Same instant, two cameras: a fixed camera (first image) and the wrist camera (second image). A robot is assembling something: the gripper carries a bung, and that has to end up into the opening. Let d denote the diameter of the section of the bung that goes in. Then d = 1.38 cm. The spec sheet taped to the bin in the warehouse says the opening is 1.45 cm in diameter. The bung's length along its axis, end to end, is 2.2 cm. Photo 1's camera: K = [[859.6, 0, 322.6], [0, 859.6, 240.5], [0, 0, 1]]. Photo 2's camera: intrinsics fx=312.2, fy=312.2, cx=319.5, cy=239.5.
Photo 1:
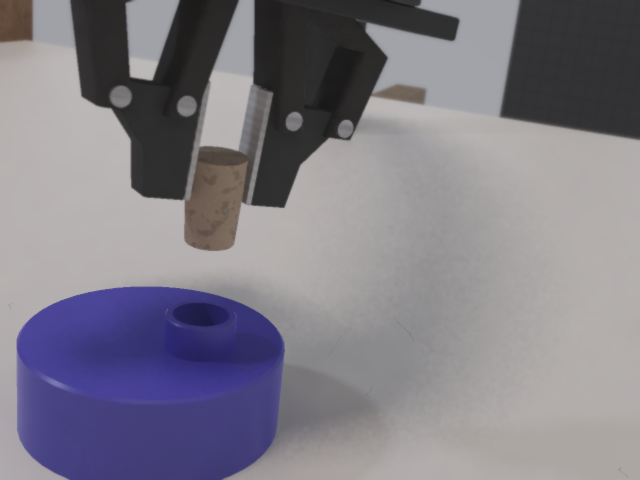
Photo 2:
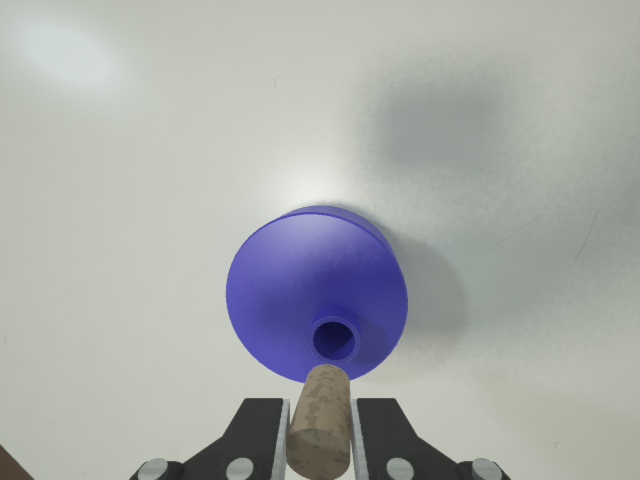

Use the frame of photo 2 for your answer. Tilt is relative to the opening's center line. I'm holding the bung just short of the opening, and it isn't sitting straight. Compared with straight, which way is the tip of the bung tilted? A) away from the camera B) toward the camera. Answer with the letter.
B
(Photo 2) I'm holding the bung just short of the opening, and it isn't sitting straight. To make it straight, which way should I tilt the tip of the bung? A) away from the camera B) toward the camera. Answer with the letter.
A
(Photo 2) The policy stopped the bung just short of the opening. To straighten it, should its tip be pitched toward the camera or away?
Its tip should be pitched away from the camera.
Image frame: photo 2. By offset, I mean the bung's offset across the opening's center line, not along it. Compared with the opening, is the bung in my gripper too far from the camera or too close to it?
It's too far from the camera.
